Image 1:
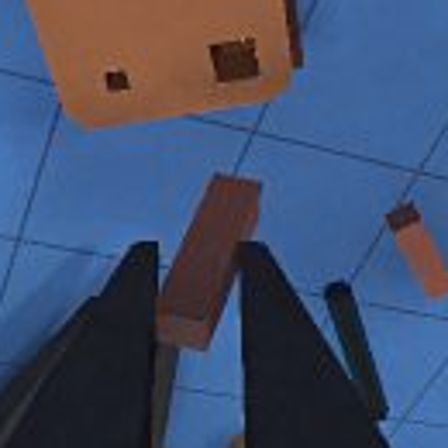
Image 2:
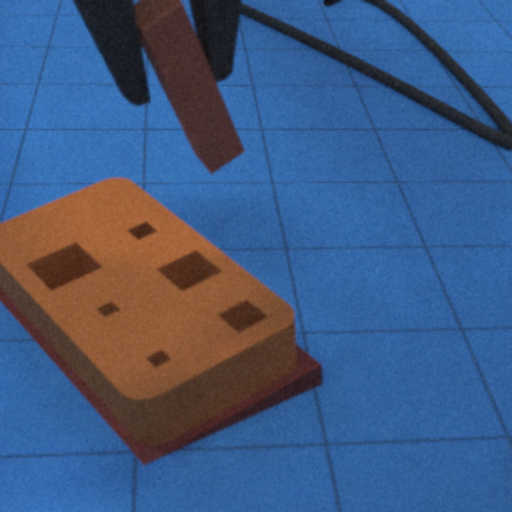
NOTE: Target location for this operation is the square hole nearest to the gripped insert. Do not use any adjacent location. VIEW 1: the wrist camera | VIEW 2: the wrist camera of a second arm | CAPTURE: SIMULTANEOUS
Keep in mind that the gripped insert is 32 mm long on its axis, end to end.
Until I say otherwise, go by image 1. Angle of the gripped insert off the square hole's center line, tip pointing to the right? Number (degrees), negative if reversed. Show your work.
Tip at (237, 193)
30 mm back along its center line: (183, 321)
If it were straight, that would be at (245, 318)
The difference has a component of 62.8 px to the left
At about 6.52 px/mm, that's 62.8 / 6.52 = 9.6 mm
Its rear end leans asin(9.6 / 30) = 19° that way, so its tip points to the right
So: 19
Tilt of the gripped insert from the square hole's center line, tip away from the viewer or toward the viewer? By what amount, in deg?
3° toward
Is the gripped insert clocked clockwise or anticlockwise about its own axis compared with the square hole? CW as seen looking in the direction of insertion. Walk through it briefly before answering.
Across its tip, its midline runs from (214, 188) to (261, 198)
Matched to the square hole, that would run from (215, 191) to (261, 195)
So it's rolled about 10° clockwise
So: Clockwise
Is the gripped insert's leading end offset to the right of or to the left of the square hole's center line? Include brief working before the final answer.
Tip at (237, 193), square hole at (235, 61)
Gap along the axis ≈ 42.9 mm
Pushed straight in, it lands at (229, 65)
Its miss has a component of 5.6 px to the left
Scale that way ≈ 4.75 px/mm
Offset = 5.6 / 4.75 = 1.2 mm
So: Left
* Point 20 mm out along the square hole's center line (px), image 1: (239, 115)
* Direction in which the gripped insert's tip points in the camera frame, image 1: [0.31, -0.69, 0.65]
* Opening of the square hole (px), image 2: (242, 315)
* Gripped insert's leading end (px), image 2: (220, 153)
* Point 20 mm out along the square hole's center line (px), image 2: (234, 246)
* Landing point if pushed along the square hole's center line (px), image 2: (240, 318)
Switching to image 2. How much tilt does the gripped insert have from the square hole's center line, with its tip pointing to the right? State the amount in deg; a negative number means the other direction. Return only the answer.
16
